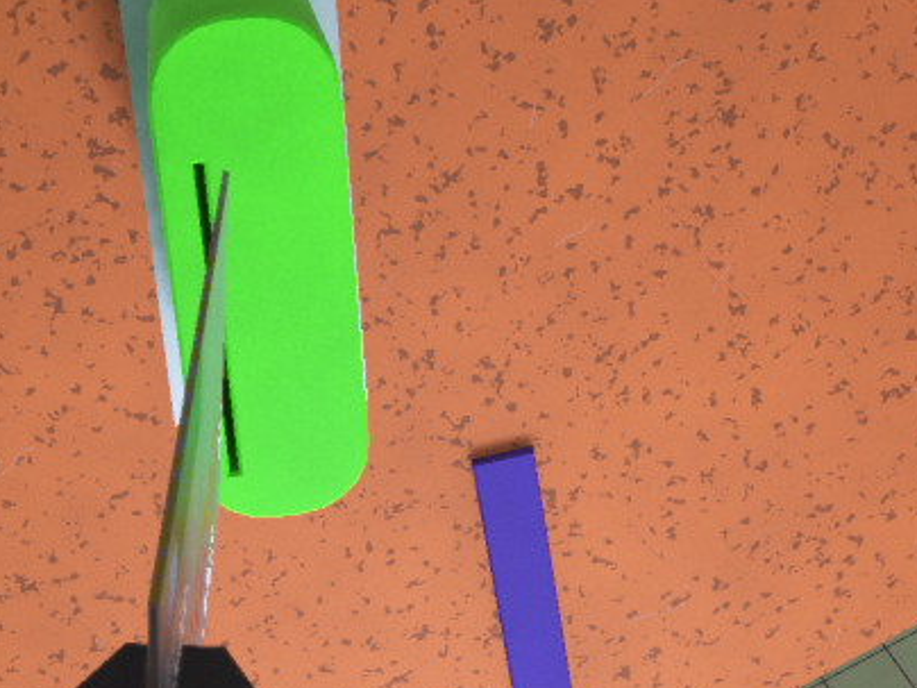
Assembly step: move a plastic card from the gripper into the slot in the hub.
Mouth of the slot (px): (217, 325)
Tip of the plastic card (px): (220, 349)
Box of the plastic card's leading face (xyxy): [212, 179, 229, 505]
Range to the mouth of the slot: 21.7 cm
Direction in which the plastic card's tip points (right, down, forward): [0.02, -0.34, 0.94]
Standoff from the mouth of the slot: 23.0 mm
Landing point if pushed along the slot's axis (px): (214, 278)
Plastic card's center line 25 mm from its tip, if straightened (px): (230, 449)

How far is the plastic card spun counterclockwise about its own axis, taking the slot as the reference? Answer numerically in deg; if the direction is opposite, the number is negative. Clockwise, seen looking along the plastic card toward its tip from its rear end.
-8

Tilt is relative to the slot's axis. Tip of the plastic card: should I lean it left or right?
Left.

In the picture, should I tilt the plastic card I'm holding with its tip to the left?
Yes

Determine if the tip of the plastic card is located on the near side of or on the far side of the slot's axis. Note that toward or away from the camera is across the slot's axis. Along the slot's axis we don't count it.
Near side

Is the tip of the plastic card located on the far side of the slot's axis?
No
